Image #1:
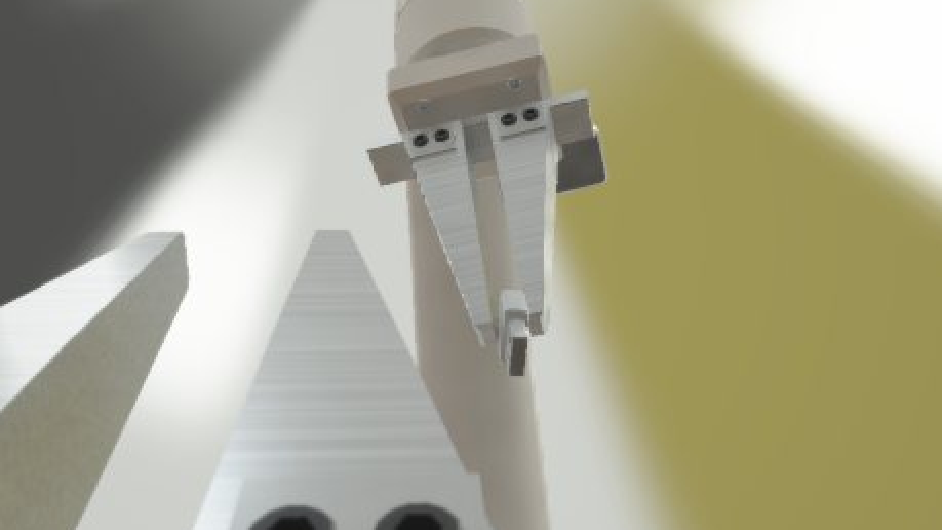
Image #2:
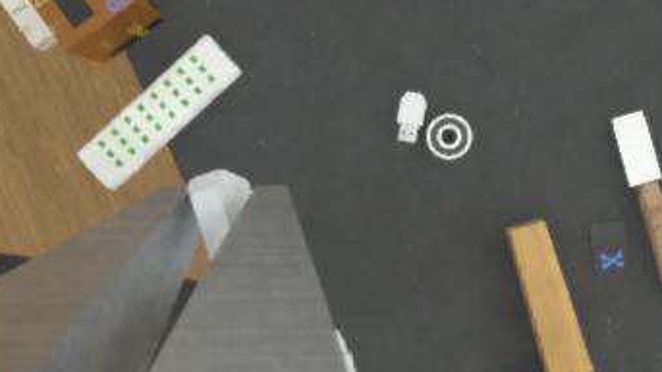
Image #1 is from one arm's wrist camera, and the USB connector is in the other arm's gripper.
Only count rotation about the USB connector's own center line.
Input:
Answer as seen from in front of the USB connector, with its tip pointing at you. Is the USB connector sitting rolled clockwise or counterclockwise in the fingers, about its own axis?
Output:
Clockwise
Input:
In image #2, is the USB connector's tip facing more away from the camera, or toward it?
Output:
Away
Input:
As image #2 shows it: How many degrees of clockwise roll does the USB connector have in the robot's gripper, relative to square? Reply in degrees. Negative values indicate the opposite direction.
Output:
-18
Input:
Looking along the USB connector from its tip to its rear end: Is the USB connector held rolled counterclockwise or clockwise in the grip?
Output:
Clockwise
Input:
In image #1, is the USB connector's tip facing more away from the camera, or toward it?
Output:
Toward
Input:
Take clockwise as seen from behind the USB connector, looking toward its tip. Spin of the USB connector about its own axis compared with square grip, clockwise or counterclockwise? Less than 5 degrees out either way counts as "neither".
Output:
Counterclockwise
